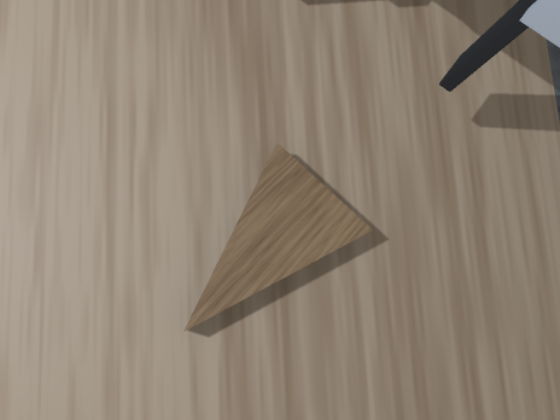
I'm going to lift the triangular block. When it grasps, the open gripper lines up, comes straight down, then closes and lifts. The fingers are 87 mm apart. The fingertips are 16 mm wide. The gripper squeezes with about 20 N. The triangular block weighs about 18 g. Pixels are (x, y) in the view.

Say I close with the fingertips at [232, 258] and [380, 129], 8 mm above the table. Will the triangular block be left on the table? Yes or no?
Yes
